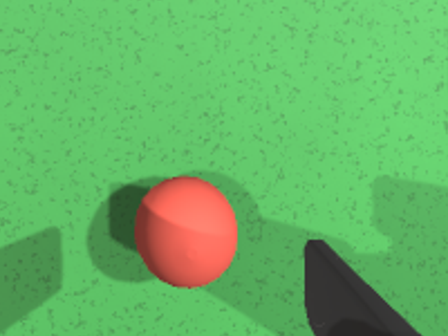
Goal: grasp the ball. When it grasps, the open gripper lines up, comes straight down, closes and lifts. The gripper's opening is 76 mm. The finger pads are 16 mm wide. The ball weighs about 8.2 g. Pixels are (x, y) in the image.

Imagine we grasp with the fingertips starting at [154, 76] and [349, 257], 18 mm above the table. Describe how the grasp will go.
The fingers miss it, and close on air.
